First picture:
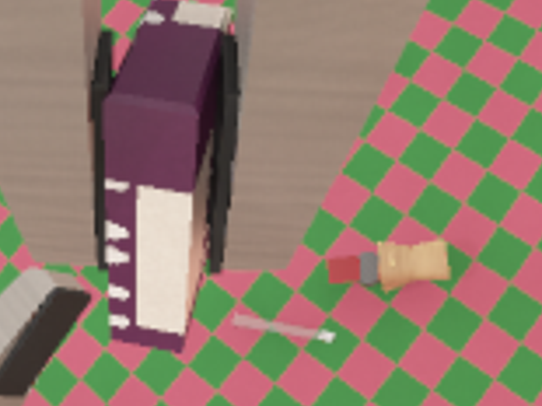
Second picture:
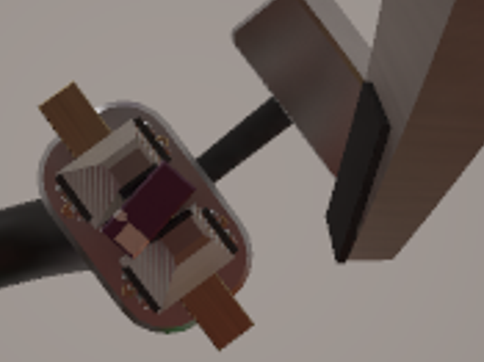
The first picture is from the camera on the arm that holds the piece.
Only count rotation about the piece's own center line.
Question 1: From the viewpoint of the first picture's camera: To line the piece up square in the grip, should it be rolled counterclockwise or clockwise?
counterclockwise
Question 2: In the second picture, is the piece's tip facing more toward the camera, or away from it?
toward
